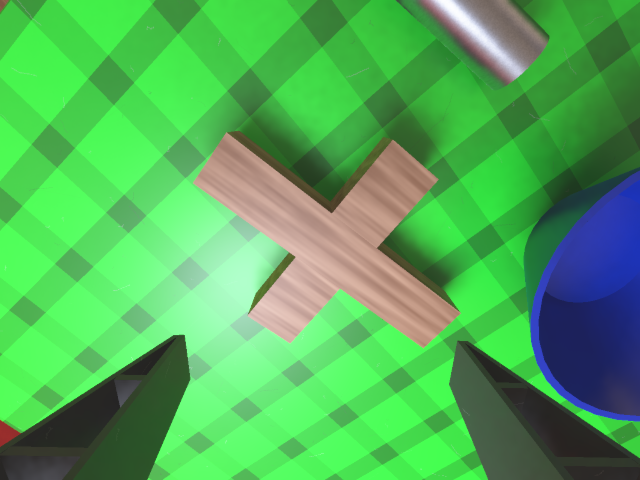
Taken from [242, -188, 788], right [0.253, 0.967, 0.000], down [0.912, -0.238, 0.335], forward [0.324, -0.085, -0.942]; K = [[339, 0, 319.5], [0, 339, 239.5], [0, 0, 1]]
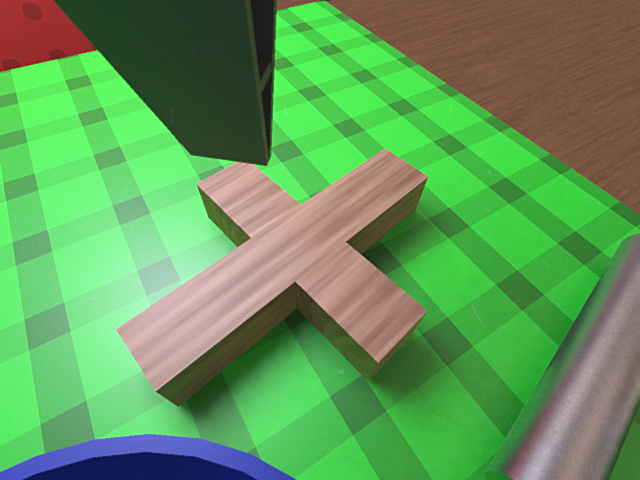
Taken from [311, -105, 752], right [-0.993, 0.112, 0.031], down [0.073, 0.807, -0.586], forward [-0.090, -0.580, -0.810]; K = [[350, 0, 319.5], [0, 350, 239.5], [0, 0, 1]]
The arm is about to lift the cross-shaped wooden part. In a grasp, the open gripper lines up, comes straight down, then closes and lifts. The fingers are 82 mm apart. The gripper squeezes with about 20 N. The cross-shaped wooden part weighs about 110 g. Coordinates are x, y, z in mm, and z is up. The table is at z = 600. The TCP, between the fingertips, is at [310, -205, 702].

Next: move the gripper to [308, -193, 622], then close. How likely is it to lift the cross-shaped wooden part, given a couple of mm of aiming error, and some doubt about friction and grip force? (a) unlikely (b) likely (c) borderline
c

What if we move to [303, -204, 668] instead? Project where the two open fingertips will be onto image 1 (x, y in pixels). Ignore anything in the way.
[216, 286] and [423, 290]

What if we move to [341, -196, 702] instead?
[246, 424] and [490, 429]
